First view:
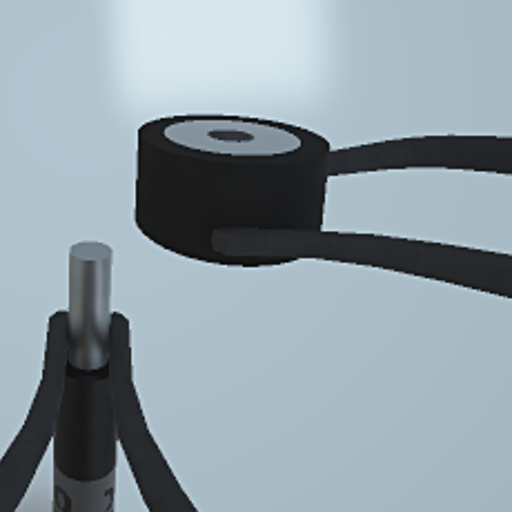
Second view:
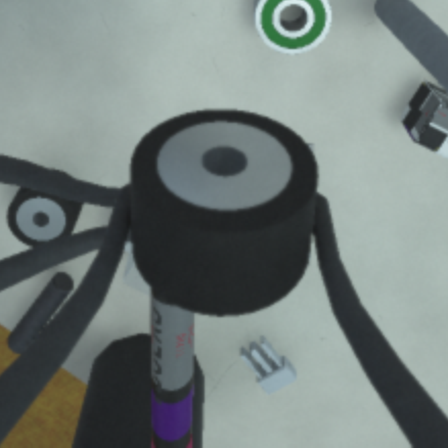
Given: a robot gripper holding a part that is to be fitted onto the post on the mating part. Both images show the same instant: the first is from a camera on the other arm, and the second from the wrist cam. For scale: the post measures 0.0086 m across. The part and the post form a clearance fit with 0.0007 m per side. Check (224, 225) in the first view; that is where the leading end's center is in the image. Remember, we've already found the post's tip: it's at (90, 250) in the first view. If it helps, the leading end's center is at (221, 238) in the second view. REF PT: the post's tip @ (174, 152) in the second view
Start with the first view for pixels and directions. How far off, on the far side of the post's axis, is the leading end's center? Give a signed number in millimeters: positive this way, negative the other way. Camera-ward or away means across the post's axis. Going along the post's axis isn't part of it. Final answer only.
+17.6
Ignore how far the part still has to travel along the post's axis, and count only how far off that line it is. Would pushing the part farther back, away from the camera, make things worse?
Yes
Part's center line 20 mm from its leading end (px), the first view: (230, 138)
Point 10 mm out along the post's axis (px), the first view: (92, 203)
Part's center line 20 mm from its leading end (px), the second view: (224, 163)
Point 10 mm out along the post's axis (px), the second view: (174, 121)
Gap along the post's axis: 0.2 mm
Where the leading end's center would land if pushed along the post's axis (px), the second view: (221, 239)
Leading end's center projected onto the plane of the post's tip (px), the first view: (224, 226)
